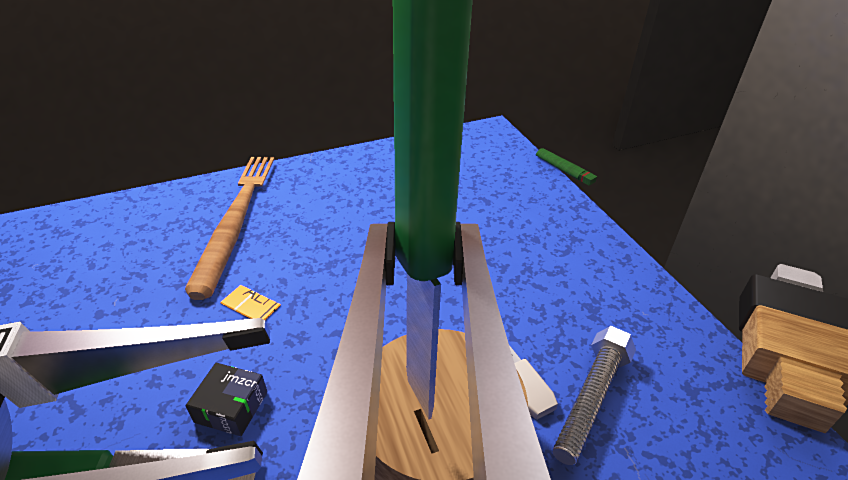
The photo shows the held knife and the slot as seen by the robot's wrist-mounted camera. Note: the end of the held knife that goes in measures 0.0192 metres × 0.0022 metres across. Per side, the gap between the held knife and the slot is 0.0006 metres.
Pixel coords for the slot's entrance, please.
(426,430)
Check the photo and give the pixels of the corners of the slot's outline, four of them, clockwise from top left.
(413,411), (420,408), (439,451), (431,453)
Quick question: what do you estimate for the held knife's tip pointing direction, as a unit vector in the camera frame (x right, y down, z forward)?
[-0.02, 0.79, 0.62]
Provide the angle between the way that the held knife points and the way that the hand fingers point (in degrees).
92
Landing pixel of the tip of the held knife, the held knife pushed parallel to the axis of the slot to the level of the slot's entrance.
(419,437)
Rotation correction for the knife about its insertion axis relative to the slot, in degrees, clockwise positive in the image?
+4
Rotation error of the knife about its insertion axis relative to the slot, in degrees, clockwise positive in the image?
-4
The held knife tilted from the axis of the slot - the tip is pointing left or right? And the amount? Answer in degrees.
1° left
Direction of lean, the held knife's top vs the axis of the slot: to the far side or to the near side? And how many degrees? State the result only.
3° to the far side
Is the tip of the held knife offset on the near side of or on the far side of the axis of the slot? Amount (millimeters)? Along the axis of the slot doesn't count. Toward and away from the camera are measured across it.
3.2 mm to the near side
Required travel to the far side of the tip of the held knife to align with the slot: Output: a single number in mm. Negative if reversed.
3.2
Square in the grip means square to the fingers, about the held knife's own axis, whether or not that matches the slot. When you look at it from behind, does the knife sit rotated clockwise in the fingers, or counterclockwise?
counterclockwise
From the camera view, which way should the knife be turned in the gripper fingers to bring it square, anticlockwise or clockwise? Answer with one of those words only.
clockwise
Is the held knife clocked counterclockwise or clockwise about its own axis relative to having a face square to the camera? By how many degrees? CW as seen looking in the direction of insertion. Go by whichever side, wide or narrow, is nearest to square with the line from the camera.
26° counterclockwise
